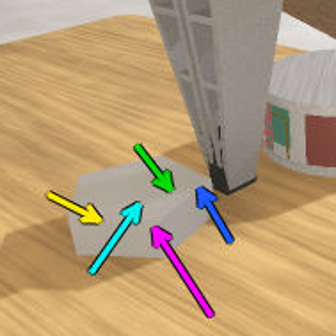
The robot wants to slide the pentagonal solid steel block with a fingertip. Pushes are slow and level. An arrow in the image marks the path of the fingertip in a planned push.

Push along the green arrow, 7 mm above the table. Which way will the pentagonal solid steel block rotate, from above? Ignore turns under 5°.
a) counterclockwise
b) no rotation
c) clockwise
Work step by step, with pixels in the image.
The push goes from (137, 147) to (169, 188).
In the image, it goes mostly down.
The center of mass is at (139, 205).
The push's line passes right of the center of mass.
Pushing down, right of the center of mass, turns it clockwise.
Answer: c
